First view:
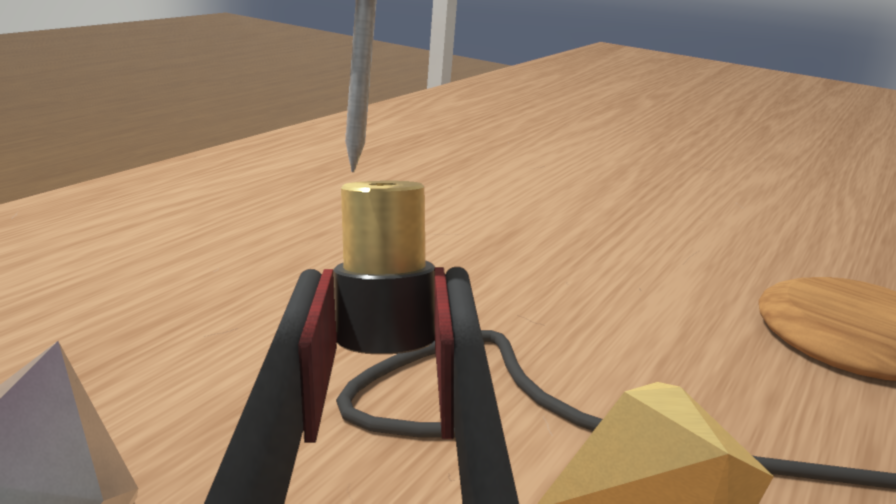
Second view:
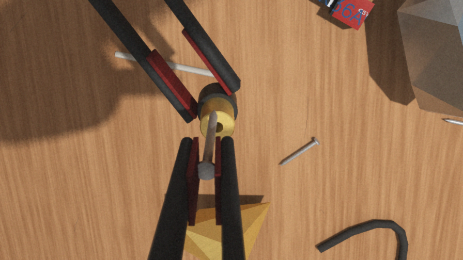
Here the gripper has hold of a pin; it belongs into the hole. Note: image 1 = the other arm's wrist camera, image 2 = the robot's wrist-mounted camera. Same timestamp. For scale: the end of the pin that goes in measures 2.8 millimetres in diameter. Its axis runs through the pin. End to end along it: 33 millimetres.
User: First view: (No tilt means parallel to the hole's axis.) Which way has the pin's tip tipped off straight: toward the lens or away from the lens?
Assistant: Toward the lens, by 2°.
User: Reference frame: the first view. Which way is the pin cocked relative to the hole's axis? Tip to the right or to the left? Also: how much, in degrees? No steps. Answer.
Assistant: Left, 6°
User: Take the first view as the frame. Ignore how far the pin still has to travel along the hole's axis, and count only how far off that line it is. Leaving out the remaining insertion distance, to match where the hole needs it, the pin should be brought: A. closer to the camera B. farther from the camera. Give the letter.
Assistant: B
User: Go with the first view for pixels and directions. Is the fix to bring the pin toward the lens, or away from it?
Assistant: Away from the lens, 7 mm.
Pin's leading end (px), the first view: (352, 172)
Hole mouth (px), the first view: (382, 184)
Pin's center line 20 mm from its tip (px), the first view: (364, 25)
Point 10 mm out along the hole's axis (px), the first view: (381, 116)
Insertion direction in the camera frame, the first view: [0.01, 0.98, 0.18]
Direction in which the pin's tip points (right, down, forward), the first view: [-0.09, 0.99, 0.14]
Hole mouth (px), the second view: (217, 127)
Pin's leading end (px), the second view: (214, 110)
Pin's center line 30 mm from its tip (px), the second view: (206, 163)
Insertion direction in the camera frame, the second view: [-0.03, -0.47, 0.88]
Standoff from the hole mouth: 2 mm
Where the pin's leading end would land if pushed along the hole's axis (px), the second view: (214, 107)
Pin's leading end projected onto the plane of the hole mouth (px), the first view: (353, 189)
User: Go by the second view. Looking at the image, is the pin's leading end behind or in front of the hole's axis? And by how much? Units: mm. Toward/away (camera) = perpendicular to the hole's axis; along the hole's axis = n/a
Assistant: In front, 8 mm
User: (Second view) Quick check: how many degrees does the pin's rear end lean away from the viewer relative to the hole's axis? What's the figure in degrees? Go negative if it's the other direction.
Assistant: +5
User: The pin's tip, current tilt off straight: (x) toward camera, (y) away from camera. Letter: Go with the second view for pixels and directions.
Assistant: x
